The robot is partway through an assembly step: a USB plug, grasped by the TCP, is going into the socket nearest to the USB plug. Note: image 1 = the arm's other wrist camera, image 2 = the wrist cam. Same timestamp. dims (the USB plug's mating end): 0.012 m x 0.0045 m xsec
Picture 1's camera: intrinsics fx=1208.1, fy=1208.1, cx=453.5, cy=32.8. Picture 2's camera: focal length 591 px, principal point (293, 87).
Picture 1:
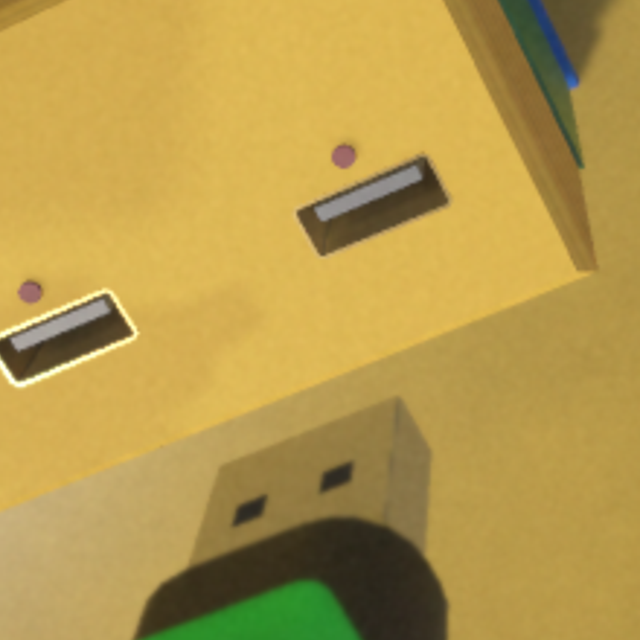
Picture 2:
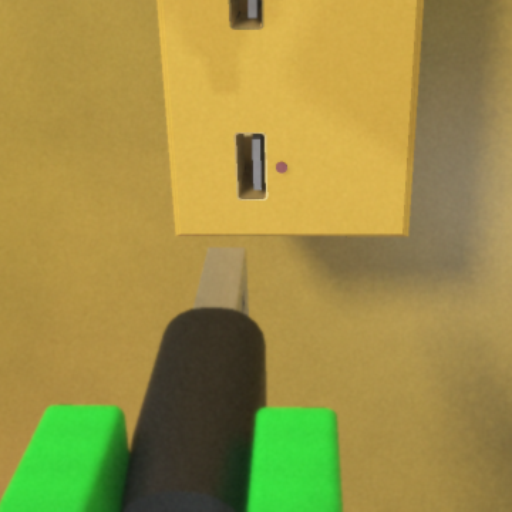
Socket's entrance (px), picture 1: (372, 206)
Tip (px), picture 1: (325, 458)
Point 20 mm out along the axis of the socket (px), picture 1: (347, 338)
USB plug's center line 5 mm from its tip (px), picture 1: (313, 516)
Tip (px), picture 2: (229, 289)
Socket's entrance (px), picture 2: (251, 166)
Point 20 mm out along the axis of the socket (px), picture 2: (239, 230)
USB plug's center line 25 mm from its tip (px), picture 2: (195, 491)
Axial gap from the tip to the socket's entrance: 32.7 mm
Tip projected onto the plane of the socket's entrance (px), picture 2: (251, 166)
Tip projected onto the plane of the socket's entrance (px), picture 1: (372, 206)

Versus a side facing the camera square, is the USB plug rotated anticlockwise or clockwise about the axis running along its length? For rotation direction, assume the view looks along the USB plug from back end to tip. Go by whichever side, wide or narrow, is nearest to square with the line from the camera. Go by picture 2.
Anticlockwise

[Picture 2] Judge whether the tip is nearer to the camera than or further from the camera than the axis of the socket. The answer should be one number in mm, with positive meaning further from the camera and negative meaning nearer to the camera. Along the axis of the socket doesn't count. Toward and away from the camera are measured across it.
0.0

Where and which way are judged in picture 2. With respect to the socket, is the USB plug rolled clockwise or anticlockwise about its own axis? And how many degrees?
0°
